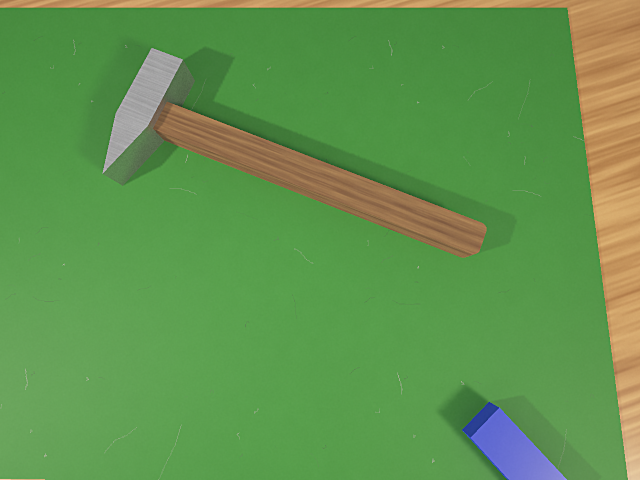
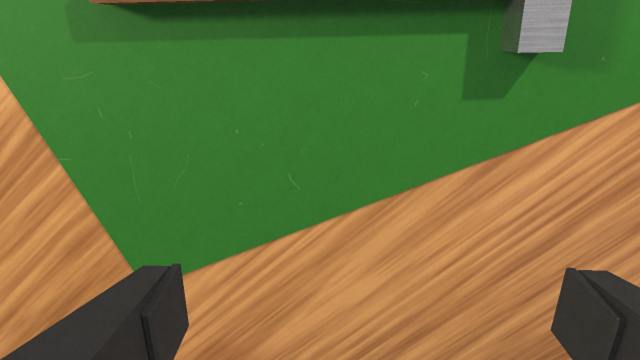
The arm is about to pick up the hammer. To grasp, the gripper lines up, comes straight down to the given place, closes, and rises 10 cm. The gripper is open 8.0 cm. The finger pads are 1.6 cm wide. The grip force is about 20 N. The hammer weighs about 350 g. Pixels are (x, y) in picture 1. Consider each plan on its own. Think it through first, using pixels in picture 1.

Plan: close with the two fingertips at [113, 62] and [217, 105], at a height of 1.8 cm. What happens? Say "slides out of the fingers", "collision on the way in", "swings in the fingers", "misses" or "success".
Way in: clear.
The fingers overlap it by 0.6 cm from their tips.
Width at the pads: 2.3 cm
Once gripped, the pads press on it head-on.
Weight: about 350 g
Center of mass: [173, 119], 2.6 cm horizontally from the middle of where it's gripped
The pads can hold that.
Answer: success

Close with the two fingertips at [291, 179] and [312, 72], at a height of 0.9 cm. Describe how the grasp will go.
Way in: a finger hits the hammer at [278, 174].
Answer: A finger hits the hammer on the way in.

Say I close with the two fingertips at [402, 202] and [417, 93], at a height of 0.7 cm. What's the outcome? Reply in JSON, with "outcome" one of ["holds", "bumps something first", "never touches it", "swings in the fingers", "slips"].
Way in: a finger hits the hammer at [393, 196].
Answer: {"outcome": "bumps something first"}

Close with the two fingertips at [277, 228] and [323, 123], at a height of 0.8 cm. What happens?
Way in: clear.
The fingers overlap it by 0.9 cm from their tips.
Width at the pads: 2.0 cm
Once gripped, the pads press on it head-on.
Weight: about 350 g
Center of mass: [173, 119], 9.6 cm horizontally from the middle of where it's gripped
That's more twist than the pads can resist.
Answer: It swings in the fingers, since they grip too far from its center of mass.

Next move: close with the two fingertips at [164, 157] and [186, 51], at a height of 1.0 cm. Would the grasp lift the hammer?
Way in: clear.
The fingers overlap it by 1.3 cm from their tips.
Width at the pads: 5.5 cm
Once gripped, the pads press on it about 15° from head-on.
Weight: about 350 g
Center of mass: [173, 119], 1.3 cm horizontally from the middle of where it's gripped
The pads can hold that.
Answer: Yes

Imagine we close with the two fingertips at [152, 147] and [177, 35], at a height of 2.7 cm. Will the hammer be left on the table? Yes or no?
Way in: clear.
Between the pads: nothing. They close 0.3 cm short of it.
Answer: Yes
